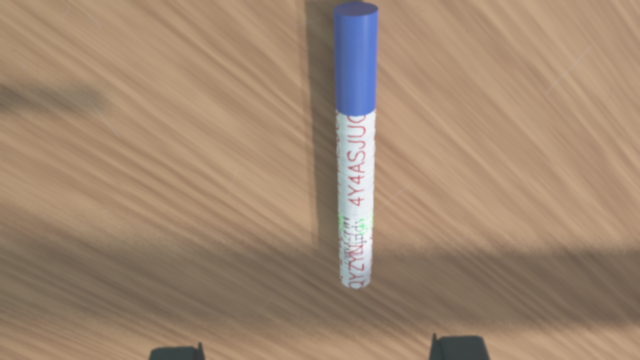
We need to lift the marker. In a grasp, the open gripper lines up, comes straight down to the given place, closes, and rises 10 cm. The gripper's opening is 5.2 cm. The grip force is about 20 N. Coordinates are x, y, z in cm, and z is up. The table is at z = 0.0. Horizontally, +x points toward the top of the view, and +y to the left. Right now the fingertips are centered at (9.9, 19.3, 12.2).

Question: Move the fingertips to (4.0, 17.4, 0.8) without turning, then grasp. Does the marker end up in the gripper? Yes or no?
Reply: Yes

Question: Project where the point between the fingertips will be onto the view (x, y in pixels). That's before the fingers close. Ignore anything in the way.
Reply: (350, 220)

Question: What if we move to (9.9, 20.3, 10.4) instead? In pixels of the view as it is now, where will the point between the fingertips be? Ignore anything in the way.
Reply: (277, 294)
